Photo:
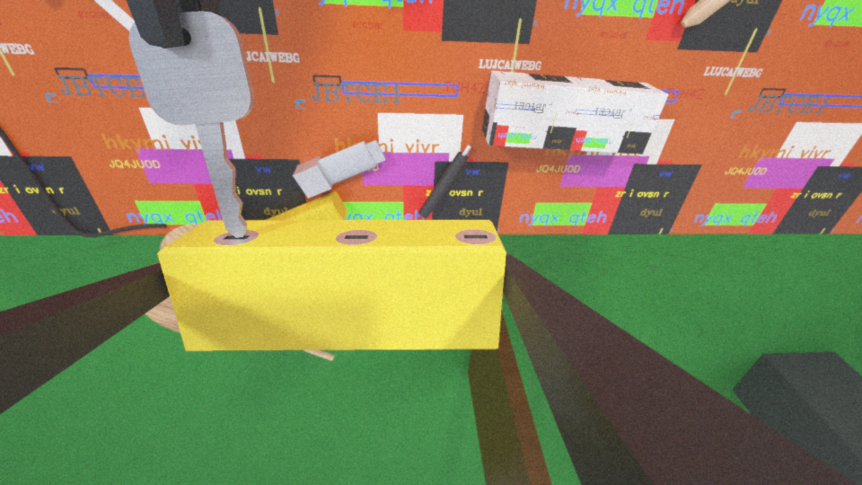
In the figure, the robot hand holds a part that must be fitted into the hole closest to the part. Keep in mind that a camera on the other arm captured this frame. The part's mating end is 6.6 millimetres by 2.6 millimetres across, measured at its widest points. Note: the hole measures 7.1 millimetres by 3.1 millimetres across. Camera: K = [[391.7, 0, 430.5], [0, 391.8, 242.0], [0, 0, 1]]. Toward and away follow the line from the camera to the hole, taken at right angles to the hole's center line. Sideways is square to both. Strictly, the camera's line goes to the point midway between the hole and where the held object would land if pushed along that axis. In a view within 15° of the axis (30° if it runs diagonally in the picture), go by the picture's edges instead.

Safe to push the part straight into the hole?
No. Swing the part's rear end 3.7° to the right and 2.0° toward the viewer, pivoting on its tip. Roll it 5.0° clockwise, as seen from its rear end. Move the part 1.2 mm to the left and 1.0 mm away from the viewer. Then push it straight in.
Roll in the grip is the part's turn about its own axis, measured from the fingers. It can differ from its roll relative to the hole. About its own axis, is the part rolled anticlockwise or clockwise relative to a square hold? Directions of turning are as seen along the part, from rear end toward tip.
anticlockwise
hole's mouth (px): (236, 237)
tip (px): (240, 235)
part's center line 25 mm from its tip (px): (218, 153)
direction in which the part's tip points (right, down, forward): [0.07, 0.92, 0.38]
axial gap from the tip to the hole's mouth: 0.7 mm
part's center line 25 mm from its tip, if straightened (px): (224, 153)
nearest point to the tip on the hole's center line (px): (236, 235)
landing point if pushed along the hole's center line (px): (241, 237)
